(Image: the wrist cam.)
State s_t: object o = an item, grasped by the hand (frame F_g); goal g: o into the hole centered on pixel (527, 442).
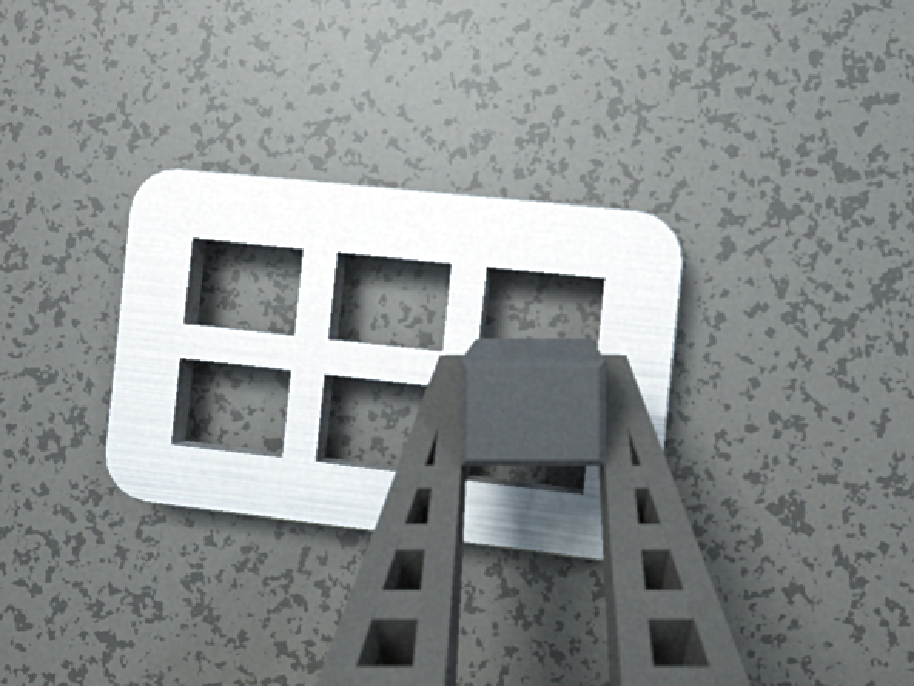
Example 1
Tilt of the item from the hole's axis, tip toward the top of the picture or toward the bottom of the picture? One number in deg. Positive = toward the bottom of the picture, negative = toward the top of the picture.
-4
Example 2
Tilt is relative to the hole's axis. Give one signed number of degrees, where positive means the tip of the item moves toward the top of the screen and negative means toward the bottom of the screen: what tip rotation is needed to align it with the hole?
-4
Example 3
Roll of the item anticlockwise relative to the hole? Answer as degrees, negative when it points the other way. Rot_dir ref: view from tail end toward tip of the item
6
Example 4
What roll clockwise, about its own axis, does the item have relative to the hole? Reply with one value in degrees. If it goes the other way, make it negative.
-6
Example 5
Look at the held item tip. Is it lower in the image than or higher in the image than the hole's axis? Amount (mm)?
higher, 10.2 mm
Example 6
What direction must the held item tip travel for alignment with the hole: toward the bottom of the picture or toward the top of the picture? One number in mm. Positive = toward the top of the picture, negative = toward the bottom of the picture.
-10.2
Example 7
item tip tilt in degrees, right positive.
-6
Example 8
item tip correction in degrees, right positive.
6
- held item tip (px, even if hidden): (532, 379)
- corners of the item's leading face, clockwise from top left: (481, 343), (584, 343), (584, 415), (481, 415)
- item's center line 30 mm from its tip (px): (532, 409)
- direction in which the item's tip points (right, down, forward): [0.00, -0.06, 1.00]
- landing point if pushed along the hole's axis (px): (534, 378)
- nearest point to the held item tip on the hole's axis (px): (525, 444)
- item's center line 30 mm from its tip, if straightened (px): (508, 392)
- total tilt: 7 deg
